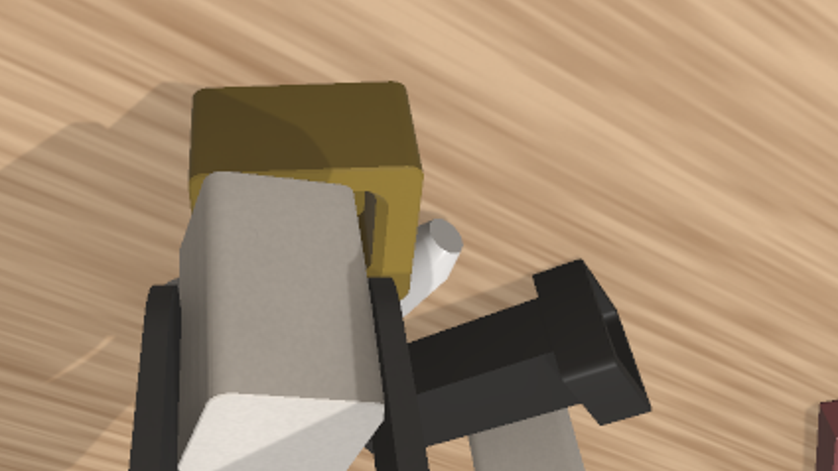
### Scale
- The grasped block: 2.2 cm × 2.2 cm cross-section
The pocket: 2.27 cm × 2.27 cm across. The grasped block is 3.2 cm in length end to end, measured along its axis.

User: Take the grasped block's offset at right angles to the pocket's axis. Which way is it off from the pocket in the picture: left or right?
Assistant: Left
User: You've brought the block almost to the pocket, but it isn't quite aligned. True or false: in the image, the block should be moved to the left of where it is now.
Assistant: False
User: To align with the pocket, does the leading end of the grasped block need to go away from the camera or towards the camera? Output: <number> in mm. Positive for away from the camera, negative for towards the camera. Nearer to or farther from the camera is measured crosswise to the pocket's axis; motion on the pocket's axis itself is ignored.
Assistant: 15
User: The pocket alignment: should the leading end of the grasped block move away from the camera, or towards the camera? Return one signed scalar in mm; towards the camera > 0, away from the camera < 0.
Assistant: -15
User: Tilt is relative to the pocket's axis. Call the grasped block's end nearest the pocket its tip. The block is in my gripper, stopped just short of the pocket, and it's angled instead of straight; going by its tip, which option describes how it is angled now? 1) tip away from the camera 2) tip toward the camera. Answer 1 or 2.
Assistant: 2
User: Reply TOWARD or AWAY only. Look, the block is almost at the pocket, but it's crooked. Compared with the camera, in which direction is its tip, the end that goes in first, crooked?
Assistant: TOWARD
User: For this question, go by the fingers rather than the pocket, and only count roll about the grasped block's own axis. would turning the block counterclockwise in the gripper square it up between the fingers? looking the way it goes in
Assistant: yes
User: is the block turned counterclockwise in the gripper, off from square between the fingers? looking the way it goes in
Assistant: no
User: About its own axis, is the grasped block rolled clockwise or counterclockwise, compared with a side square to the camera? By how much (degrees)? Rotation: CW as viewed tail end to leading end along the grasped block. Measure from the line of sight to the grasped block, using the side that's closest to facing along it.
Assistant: clockwise, 17 deg
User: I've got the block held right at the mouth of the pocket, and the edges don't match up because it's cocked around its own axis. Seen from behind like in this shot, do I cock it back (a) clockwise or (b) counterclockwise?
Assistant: b
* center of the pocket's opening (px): [305, 243]
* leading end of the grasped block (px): [264, 223]
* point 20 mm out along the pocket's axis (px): [313, 358]
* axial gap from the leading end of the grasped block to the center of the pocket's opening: 7 mm
